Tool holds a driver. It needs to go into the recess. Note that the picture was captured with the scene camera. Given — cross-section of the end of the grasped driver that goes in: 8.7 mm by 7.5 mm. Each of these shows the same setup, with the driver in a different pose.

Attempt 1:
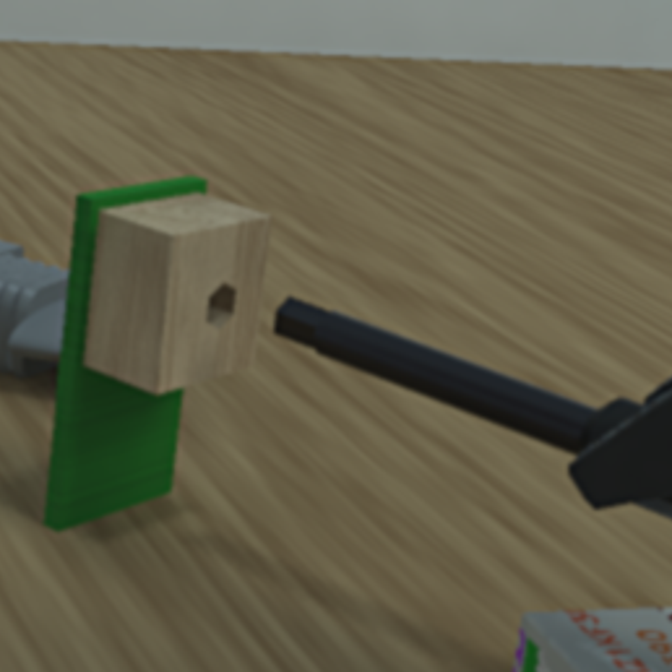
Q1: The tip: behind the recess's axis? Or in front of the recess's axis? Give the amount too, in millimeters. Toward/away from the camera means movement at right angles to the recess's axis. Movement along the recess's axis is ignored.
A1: behind, 1.7 mm
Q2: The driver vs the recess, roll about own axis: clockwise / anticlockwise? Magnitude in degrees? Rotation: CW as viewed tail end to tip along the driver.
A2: anticlockwise, 4.3 degrees
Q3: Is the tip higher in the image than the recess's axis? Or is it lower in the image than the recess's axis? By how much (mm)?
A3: higher, 2.0 mm
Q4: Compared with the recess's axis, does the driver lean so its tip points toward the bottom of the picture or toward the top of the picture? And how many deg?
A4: up, 1.4 degrees
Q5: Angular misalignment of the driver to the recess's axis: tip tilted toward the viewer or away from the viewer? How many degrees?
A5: toward, 1.0 degrees
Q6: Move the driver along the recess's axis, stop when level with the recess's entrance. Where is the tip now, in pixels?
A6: (230, 297)
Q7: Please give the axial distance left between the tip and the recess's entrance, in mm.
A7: 13.2 mm

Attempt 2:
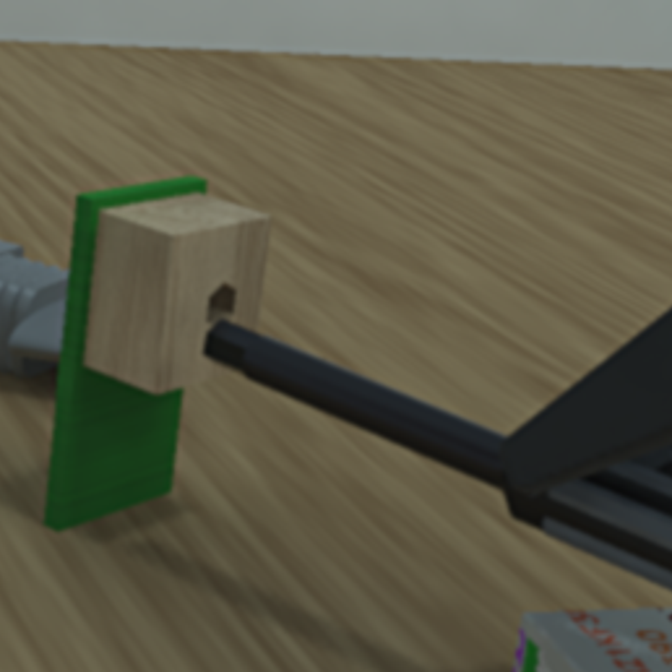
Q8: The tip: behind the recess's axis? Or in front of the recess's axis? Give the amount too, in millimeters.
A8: in front, 8.6 mm
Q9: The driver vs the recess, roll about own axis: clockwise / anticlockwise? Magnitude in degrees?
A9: clockwise, 2.7 degrees
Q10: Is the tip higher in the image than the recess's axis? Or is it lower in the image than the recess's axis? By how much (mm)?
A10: lower, 6.2 mm
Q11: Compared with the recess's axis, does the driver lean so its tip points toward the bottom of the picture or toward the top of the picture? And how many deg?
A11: up, 2.3 degrees
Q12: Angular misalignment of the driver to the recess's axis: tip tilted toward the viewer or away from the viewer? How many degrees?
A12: toward, 0.9 degrees
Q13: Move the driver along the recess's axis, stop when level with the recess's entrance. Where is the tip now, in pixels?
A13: (184, 328)
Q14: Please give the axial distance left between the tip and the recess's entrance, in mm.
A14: 7.4 mm

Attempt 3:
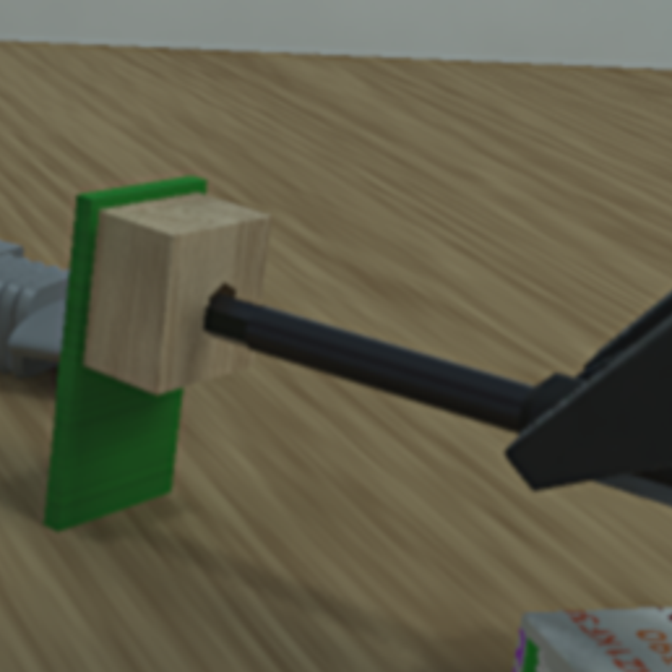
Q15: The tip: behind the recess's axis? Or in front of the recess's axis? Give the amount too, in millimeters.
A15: in front, 5.2 mm
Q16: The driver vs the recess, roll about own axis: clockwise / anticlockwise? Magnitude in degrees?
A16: clockwise, 0.9 degrees
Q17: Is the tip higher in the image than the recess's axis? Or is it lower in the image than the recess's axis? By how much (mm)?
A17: lower, 2.0 mm
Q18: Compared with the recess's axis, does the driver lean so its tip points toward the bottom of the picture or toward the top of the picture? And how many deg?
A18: down, 2.4 degrees
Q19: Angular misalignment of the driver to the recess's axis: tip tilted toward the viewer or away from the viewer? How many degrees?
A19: toward, 5.2 degrees
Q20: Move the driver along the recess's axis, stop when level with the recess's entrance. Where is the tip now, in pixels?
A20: (202, 310)
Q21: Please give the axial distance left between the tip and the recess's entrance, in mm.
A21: 2.7 mm

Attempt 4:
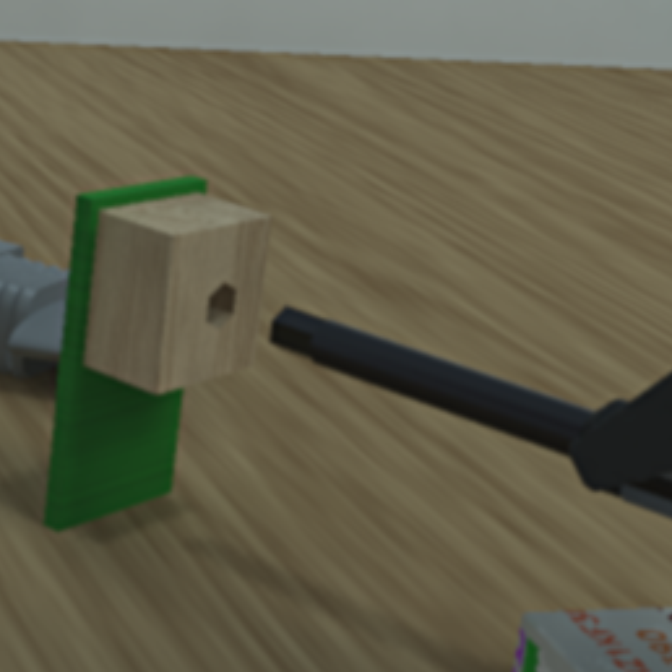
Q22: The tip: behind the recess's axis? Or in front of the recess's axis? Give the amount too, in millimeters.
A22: 0.0 mm
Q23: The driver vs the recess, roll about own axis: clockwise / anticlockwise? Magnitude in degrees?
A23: 0.0 degrees
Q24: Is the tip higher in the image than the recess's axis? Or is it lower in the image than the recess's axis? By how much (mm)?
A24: 0.0 mm
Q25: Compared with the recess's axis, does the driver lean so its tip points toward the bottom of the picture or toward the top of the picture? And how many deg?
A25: 0.0 degrees
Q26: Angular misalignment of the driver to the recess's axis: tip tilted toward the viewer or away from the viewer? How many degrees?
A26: 0.0 degrees
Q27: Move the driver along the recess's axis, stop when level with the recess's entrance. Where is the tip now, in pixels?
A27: (221, 305)
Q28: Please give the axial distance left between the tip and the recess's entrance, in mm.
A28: 14.3 mm

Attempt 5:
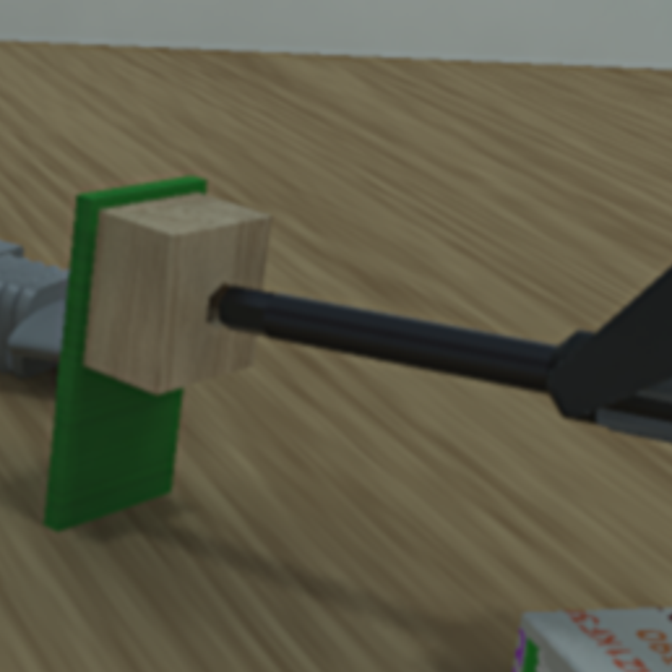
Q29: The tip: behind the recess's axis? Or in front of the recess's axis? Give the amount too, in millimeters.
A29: in front, 2.7 mm
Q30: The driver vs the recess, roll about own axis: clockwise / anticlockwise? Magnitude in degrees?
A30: 0.0 degrees
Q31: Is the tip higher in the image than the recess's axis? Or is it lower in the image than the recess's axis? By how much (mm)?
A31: higher, 0.2 mm
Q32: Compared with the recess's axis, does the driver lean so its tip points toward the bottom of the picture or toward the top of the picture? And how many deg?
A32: down, 7.5 degrees
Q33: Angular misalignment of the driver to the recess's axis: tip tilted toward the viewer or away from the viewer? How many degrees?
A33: toward, 6.6 degrees
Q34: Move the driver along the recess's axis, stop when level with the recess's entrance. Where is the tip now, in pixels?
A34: (213, 301)
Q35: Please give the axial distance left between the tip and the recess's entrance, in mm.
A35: 3.4 mm

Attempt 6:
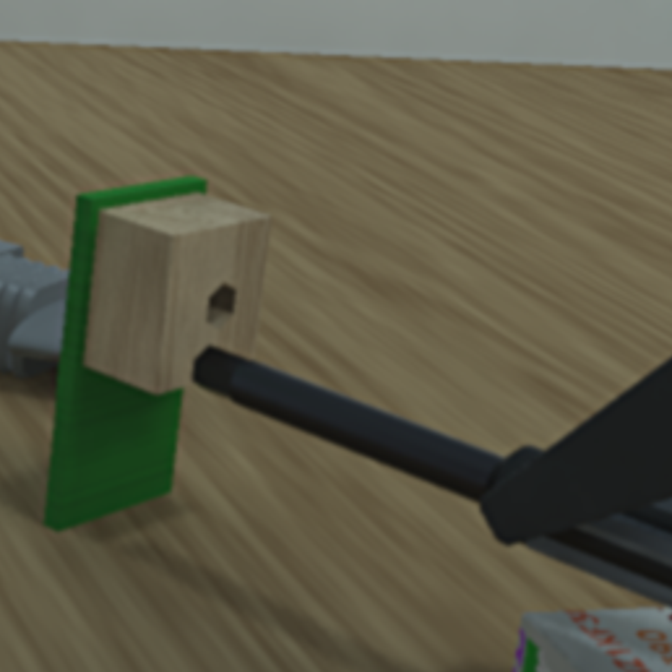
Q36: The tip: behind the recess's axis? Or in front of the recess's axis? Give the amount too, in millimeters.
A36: in front, 7.2 mm
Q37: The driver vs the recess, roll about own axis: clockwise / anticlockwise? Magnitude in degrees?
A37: clockwise, 3.3 degrees
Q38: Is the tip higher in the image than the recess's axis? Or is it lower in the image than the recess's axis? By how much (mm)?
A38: lower, 11.5 mm
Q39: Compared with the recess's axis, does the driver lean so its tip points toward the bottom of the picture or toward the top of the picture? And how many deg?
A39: up, 0.5 degrees
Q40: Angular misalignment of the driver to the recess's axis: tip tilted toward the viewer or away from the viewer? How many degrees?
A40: away, 1.3 degrees
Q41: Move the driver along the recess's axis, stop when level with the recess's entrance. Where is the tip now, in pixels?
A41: (178, 356)
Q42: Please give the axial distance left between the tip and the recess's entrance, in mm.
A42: 6.2 mm

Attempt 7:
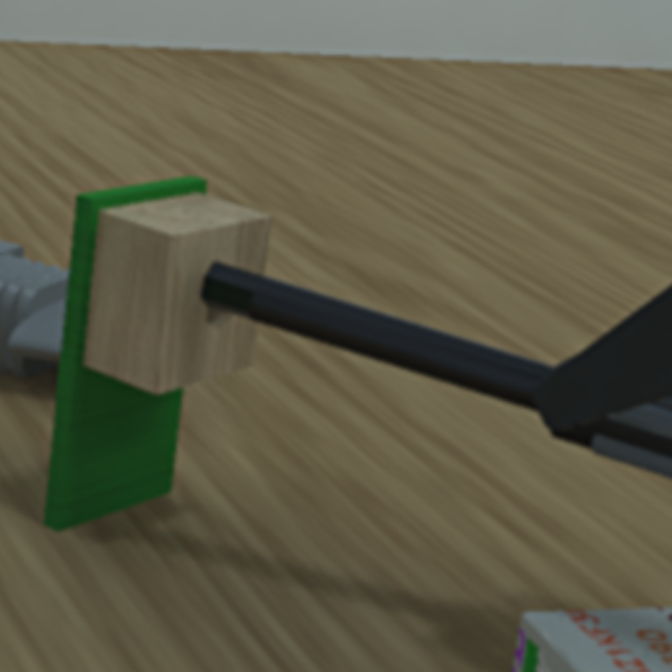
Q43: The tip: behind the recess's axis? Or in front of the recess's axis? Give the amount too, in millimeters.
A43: in front, 9.7 mm
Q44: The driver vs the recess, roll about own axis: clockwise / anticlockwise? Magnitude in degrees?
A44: clockwise, 3.0 degrees
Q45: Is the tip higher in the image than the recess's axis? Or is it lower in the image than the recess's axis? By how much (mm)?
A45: higher, 3.3 mm
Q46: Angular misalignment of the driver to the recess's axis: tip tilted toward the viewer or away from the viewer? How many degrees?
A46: toward, 21.2 degrees
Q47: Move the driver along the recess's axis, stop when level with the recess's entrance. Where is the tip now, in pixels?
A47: (198, 278)
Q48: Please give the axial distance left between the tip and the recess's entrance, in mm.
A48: 2.3 mm

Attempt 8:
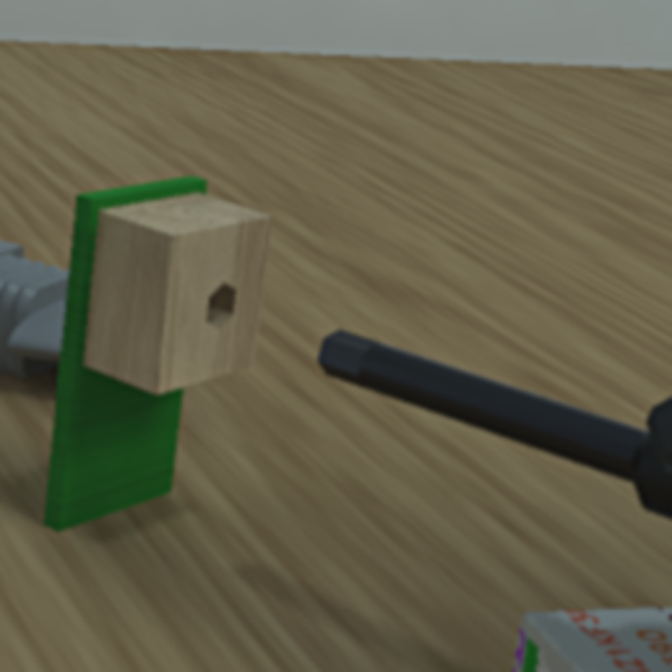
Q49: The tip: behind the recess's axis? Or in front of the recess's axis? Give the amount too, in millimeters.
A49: in front, 1.2 mm
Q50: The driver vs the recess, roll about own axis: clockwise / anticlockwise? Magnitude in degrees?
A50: clockwise, 17.3 degrees
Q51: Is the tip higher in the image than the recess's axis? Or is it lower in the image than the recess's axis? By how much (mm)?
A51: lower, 1.1 mm
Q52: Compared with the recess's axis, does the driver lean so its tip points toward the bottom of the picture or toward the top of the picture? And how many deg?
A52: down, 0.7 degrees
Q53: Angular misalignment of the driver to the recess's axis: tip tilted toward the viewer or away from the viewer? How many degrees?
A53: away, 3.8 degrees
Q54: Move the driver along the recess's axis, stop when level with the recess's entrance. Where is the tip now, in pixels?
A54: (215, 310)
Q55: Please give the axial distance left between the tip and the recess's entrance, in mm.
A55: 26.8 mm
